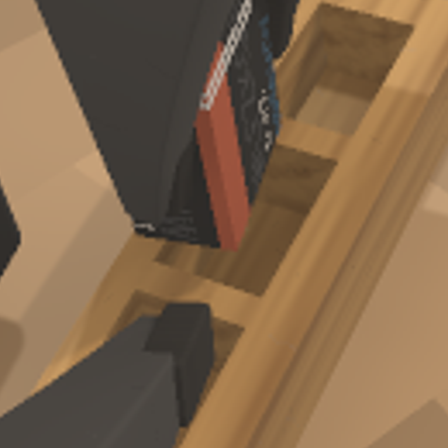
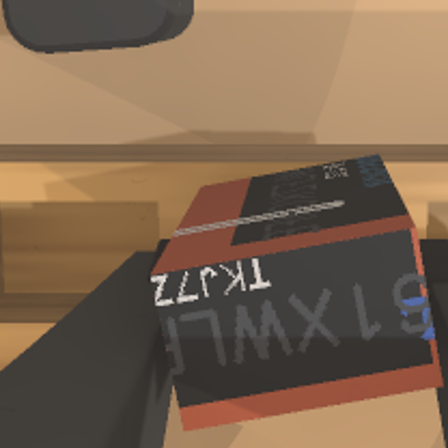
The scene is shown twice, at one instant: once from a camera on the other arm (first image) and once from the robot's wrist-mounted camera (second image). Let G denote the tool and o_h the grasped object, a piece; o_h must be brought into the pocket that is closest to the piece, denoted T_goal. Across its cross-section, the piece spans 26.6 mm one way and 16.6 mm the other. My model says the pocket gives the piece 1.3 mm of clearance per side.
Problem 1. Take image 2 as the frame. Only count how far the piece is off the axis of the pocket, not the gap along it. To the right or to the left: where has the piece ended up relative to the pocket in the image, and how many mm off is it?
To the right, 1 mm

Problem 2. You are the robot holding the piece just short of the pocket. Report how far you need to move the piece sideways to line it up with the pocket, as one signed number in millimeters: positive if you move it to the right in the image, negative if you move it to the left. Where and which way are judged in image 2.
-1 mm

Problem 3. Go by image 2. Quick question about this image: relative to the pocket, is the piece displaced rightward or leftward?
It's displaced rightward.

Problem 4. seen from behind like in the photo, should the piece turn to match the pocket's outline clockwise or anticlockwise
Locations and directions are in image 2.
clockwise

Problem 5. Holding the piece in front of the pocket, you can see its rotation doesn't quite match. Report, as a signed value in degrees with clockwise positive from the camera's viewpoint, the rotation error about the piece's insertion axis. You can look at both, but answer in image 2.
-10 degrees

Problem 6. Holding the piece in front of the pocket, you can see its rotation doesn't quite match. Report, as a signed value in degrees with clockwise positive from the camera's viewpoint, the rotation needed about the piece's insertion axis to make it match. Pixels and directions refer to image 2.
+10 degrees

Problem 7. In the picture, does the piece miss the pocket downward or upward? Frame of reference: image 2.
It misses upward in the picture.

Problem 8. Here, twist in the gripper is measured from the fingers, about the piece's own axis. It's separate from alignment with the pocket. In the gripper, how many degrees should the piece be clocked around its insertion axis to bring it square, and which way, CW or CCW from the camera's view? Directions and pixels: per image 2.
10° CW

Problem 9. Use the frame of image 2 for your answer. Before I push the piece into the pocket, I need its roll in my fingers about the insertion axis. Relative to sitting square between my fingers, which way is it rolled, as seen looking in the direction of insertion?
Counterclockwise
